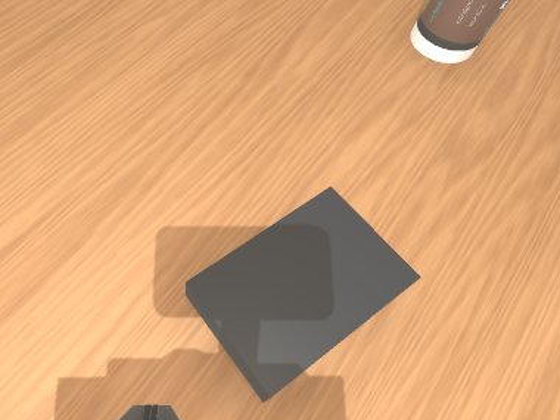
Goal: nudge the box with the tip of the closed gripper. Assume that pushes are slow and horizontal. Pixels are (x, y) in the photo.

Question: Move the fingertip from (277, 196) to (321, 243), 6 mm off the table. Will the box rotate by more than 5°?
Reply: Yes.
